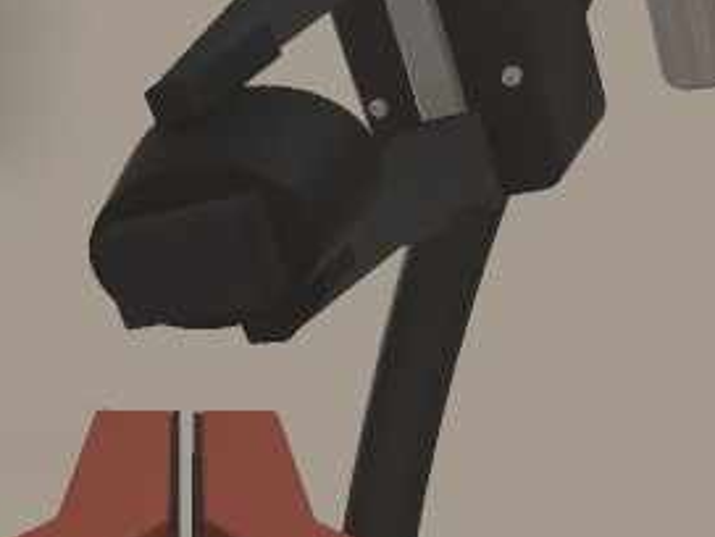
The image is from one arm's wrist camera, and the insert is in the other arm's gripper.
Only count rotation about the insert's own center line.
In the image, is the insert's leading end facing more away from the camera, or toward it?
toward

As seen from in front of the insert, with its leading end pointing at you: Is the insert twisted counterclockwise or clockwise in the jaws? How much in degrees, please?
3° clockwise
